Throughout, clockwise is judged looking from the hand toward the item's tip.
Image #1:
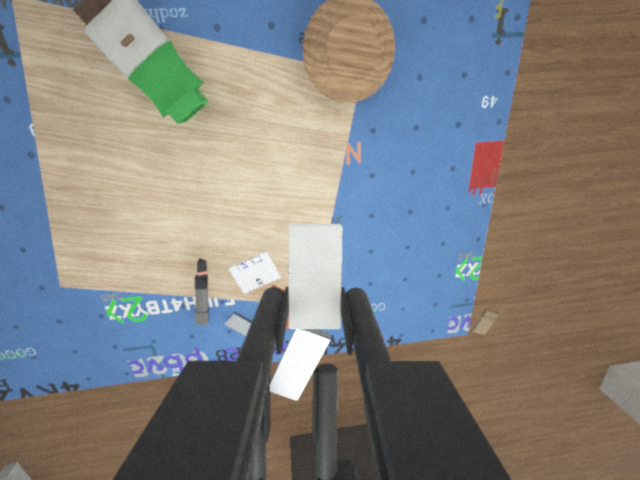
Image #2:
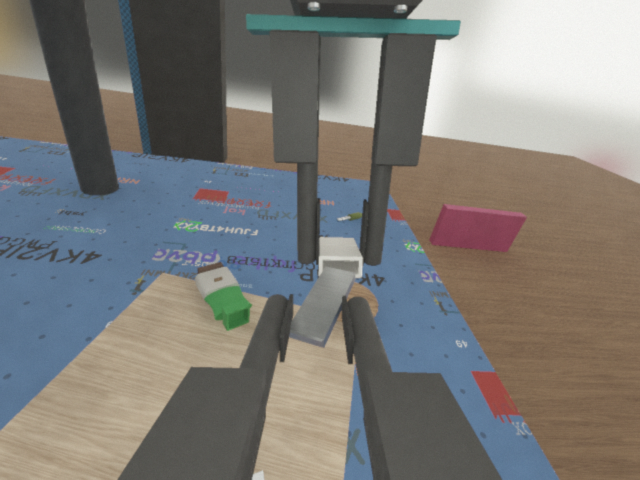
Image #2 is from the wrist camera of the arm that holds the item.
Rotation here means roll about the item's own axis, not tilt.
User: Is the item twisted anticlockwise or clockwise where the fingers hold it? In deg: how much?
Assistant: 4° anticlockwise
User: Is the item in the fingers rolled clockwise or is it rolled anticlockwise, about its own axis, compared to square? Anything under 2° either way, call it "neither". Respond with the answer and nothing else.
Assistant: anticlockwise
